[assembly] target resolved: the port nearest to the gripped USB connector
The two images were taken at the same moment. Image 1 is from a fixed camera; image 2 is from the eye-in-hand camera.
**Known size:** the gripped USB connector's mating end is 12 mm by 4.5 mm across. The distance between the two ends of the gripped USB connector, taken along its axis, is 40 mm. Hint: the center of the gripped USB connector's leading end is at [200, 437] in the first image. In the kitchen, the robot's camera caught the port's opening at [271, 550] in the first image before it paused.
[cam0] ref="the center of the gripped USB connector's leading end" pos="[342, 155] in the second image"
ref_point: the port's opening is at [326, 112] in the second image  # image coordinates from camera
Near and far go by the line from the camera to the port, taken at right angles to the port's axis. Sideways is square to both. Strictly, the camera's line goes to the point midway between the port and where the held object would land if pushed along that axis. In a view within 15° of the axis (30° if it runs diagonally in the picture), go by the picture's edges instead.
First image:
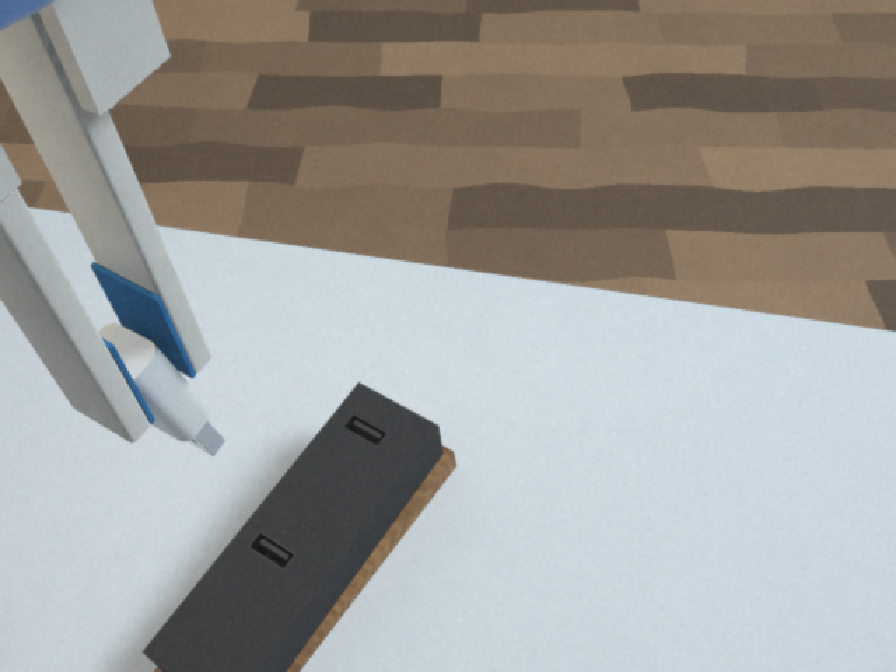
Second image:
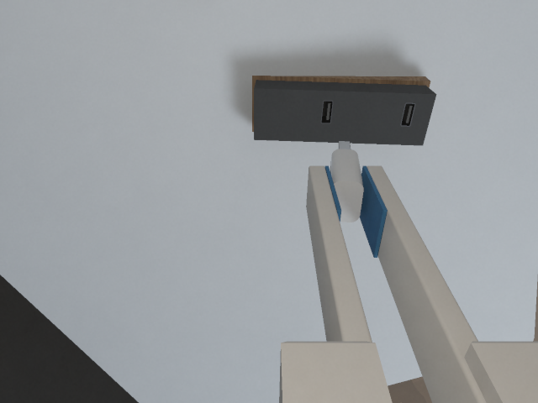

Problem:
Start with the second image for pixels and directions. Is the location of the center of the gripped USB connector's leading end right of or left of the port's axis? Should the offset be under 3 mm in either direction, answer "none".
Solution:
none

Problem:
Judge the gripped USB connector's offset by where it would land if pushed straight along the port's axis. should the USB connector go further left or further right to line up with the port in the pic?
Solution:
further left
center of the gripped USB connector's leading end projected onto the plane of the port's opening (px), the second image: [327, 106]

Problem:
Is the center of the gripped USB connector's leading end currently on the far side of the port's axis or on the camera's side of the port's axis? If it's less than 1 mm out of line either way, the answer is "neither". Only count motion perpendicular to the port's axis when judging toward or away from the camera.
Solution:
camera's side

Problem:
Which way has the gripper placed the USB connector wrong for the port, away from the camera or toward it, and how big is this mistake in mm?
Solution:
Toward the camera, 3.0 mm.
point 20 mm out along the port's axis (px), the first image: [254, 520]
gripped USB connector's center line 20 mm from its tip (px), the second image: [344, 175]

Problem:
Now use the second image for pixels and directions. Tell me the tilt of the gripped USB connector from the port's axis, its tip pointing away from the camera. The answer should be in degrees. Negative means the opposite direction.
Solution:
+5.6

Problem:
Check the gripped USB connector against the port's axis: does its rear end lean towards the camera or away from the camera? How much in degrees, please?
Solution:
towards, 5.6 degrees
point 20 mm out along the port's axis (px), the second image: [330, 125]
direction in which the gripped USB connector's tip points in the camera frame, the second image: [0.15, -0.48, 0.87]
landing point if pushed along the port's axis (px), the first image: [262, 545]
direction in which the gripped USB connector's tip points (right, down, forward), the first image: [0.19, 0.51, 0.84]

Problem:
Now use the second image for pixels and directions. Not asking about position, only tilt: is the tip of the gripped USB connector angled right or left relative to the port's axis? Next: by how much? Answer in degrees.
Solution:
right, 4.8 degrees

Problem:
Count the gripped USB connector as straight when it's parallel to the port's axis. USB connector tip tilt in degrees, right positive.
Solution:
4.8

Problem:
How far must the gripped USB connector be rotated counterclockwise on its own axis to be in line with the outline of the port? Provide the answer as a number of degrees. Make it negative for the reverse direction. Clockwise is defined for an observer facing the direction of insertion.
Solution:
-1.3
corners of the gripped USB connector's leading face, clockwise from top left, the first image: [187, 419], [226, 440], [214, 457], [175, 435]
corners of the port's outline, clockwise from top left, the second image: [323, 101], [332, 101], [330, 123], [321, 122]

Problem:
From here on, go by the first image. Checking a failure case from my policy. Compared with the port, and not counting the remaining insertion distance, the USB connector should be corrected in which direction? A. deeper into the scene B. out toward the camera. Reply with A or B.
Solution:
B

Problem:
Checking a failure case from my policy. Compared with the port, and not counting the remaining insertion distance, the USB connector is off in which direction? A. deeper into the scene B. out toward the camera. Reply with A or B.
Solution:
A
